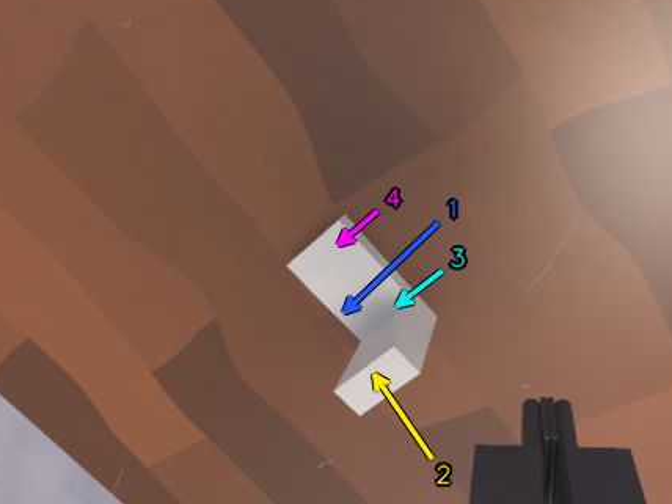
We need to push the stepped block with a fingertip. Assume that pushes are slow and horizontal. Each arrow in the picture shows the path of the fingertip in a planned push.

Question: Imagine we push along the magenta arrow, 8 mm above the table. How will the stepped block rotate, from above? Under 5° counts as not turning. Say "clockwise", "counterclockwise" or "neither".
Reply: counterclockwise
